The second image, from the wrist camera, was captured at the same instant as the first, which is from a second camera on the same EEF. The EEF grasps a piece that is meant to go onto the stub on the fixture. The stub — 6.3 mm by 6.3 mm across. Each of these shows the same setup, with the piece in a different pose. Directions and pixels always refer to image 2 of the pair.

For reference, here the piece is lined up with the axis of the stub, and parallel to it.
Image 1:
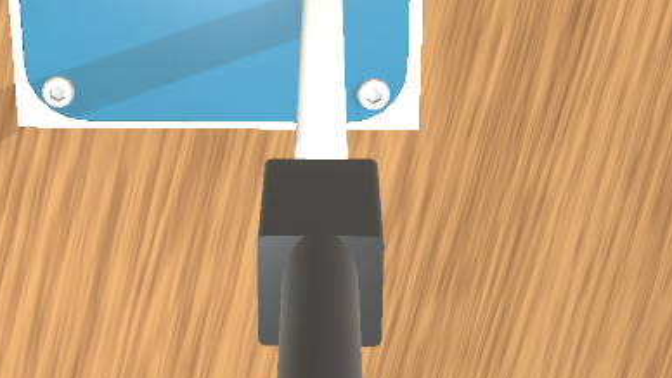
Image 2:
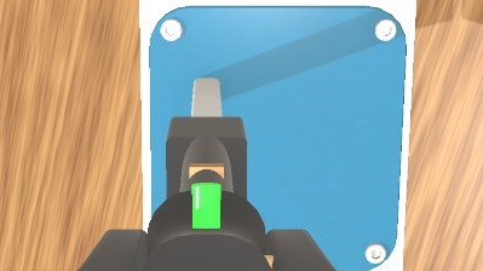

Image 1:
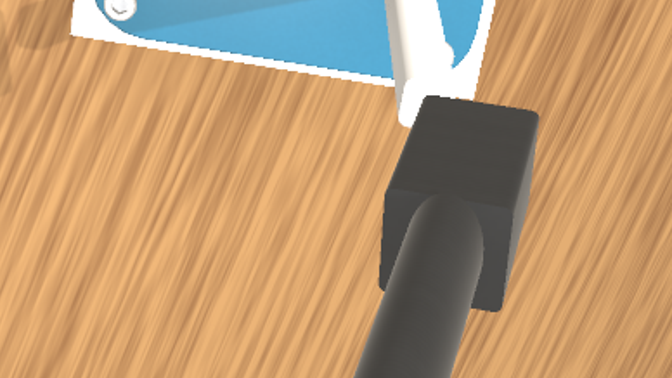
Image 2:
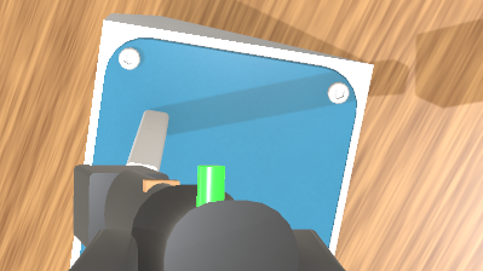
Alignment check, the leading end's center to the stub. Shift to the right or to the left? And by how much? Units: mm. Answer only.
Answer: 5 mm right

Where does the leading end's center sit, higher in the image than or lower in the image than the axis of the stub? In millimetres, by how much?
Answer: 0 mm
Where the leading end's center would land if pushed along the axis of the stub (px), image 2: (115,183)
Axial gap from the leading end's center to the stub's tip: 13 mm

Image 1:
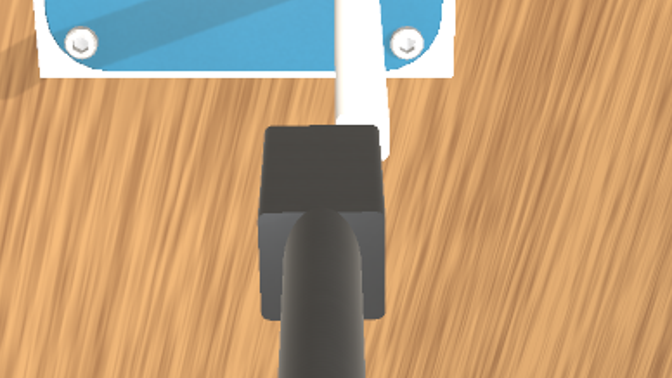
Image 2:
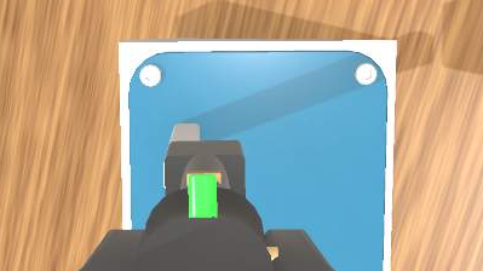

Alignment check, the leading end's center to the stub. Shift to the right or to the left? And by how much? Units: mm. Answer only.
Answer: 5 mm left

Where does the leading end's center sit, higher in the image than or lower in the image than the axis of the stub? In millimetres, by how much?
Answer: 1 mm higher
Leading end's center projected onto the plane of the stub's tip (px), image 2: (205,171)
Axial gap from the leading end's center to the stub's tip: 6 mm

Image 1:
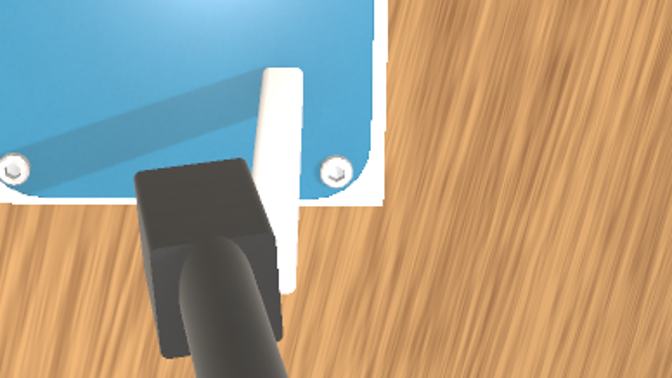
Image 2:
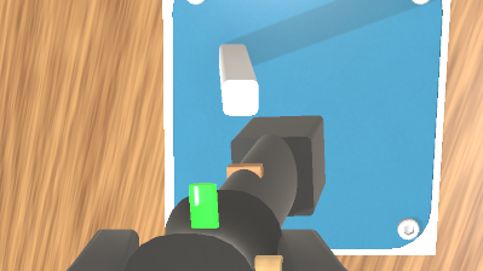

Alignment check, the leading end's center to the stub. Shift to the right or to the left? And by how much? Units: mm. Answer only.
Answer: 8 mm left

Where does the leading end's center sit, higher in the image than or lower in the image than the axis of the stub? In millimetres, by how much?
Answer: 9 mm lower
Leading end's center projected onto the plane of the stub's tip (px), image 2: (287,149)
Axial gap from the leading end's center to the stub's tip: 2 mm

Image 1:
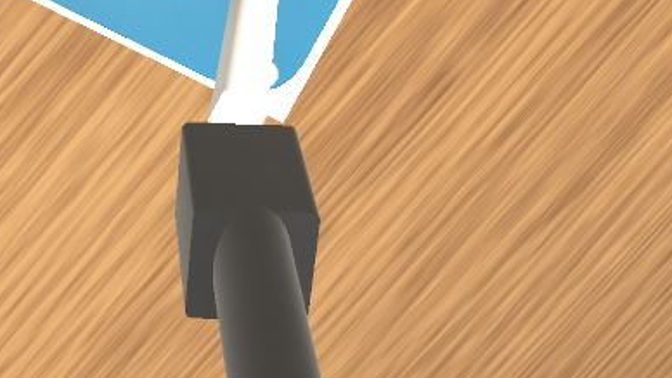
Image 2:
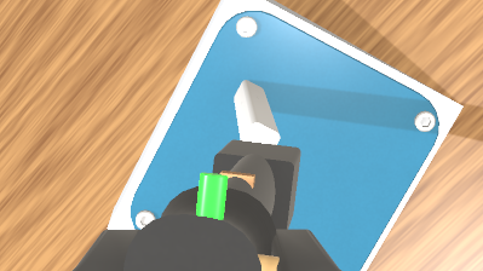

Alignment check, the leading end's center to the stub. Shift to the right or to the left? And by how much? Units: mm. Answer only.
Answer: 1 mm right

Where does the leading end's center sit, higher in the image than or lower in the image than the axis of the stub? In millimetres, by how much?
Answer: 2 mm lower
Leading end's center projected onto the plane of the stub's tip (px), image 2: (256,154)
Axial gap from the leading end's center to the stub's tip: 21 mm

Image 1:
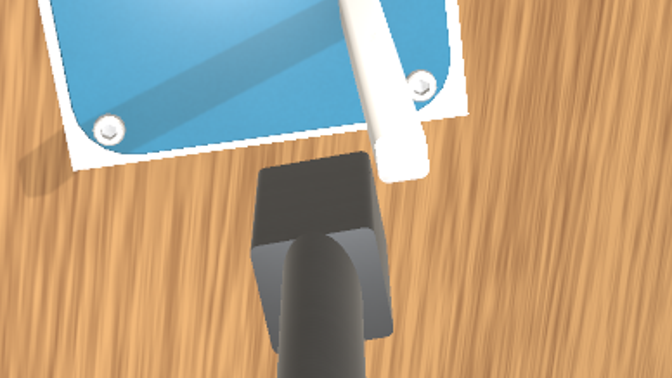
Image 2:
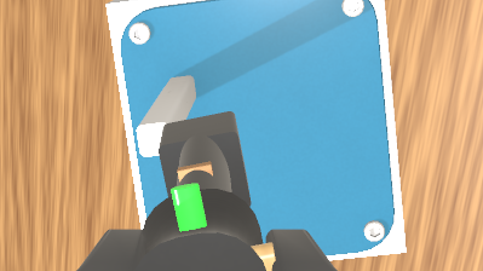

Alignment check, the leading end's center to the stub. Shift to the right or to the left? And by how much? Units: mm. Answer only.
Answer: 11 mm left

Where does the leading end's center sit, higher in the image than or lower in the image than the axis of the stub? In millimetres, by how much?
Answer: 1 mm higher
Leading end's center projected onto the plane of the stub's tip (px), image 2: (209,138)
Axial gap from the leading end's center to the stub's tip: 12 mm
